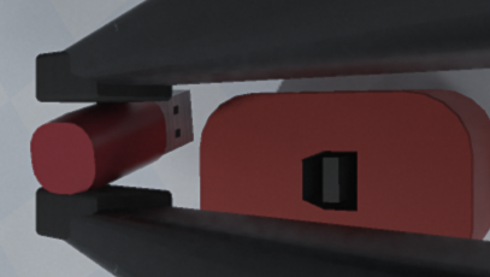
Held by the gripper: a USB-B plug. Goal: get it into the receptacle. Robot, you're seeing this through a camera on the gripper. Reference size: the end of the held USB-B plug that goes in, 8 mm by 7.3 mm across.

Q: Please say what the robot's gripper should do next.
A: Swing the USB-B plug's back end 8 degrees toward the top of the picture and 3 degrees nearer to the camera, pivoting on its tip. Move the USB-B plug 0.0137 m toward the bottom of the picture and 0.0221 m nearer to the camera. Then push it straight in.
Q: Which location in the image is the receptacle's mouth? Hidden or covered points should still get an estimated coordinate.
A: [329, 180]
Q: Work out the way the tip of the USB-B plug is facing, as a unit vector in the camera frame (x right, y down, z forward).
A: [0.56, -0.18, 0.81]
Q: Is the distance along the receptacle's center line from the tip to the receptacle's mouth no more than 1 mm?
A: Yes
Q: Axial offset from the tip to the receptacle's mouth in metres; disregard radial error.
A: 0.0007 m
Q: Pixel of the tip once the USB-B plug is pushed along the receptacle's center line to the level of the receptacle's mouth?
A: [173, 114]
